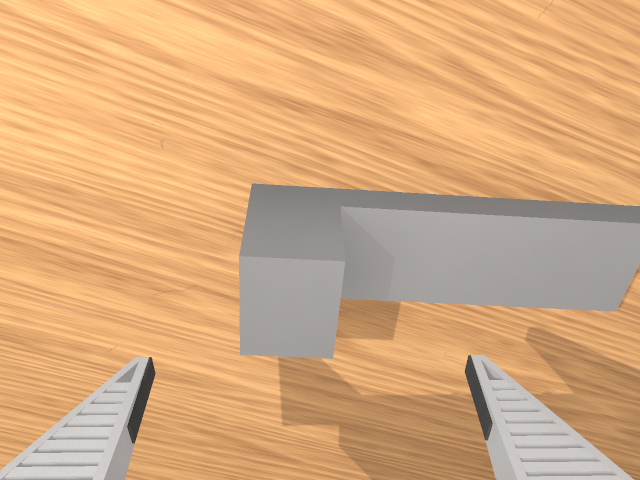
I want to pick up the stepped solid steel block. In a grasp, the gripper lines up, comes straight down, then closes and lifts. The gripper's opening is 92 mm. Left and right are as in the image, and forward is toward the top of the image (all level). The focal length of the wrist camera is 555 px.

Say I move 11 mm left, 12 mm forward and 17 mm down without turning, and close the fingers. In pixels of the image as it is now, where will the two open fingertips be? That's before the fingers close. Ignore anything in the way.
(125, 295) and (424, 294)

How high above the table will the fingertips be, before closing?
48 mm

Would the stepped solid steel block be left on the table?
Yes.

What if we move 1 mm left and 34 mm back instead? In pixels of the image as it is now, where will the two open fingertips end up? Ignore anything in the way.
(167, 437) and (446, 435)
